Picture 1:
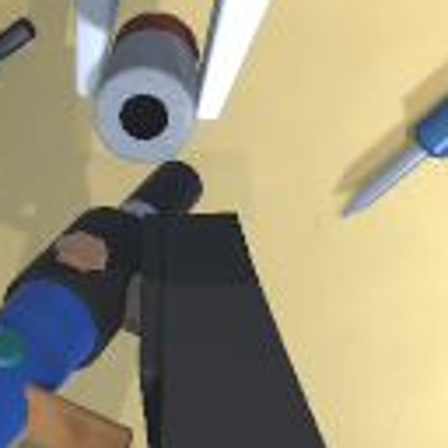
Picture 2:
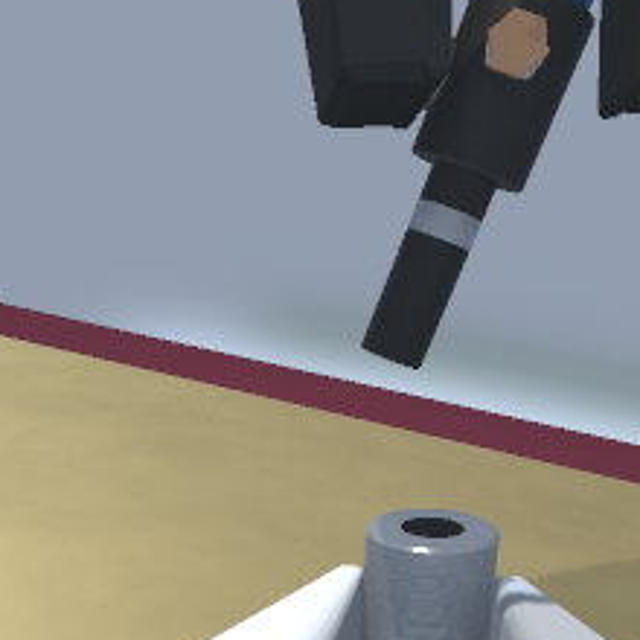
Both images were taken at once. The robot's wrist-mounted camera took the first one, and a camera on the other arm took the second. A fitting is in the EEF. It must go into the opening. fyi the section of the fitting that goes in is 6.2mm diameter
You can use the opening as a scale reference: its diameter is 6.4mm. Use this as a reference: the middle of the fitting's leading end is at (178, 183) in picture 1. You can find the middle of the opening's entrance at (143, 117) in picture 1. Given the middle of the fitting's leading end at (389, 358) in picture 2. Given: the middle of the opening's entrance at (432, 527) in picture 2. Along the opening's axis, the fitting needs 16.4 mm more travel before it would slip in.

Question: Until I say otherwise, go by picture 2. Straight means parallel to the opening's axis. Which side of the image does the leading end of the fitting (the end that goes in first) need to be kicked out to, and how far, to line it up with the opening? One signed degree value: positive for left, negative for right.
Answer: -20°
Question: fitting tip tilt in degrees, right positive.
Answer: -20
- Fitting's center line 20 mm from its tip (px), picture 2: (480, 137)
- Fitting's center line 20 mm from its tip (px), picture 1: (103, 266)
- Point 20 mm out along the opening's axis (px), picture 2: (449, 321)
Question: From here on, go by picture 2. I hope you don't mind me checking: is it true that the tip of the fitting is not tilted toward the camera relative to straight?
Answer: No
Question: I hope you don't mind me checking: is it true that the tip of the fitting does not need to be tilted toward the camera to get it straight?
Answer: Yes
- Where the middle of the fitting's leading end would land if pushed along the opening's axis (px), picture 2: (380, 521)
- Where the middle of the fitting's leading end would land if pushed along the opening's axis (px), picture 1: (182, 132)
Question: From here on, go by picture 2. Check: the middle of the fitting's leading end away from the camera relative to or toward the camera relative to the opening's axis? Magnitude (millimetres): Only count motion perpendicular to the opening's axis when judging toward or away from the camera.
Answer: 1.2 mm away
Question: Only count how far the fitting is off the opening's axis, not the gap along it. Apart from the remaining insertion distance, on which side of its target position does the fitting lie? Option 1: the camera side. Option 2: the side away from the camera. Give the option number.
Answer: 2
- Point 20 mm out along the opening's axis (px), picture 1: (132, 178)
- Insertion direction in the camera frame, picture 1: [0.09, -0.34, 0.93]
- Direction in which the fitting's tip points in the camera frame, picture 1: [0.43, -0.37, 0.82]
